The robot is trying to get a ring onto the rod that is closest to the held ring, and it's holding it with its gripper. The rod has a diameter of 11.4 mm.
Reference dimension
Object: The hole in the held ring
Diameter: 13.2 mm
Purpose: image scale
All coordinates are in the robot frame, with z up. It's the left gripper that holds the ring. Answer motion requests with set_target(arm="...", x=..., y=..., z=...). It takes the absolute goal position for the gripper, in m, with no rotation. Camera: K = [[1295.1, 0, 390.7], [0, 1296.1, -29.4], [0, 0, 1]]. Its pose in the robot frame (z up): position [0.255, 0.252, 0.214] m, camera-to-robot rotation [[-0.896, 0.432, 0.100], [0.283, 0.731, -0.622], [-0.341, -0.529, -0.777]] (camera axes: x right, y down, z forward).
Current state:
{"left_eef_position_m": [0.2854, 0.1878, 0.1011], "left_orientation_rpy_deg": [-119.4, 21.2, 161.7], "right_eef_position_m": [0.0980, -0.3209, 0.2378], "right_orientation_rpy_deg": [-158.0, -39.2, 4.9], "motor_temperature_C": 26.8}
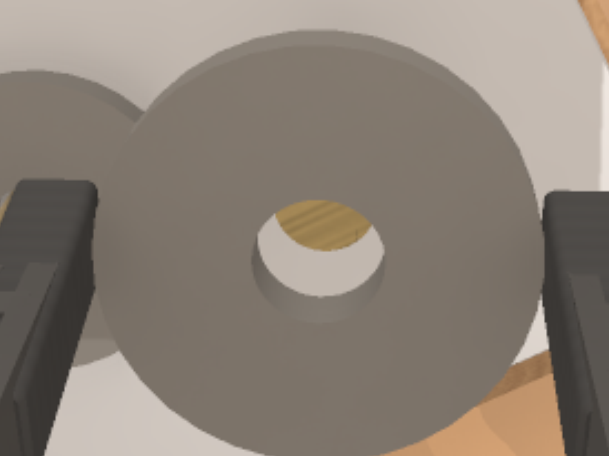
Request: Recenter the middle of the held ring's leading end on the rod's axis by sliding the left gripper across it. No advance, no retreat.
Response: set_target(arm="left", x=0.2854, y=0.1878, z=0.1011)
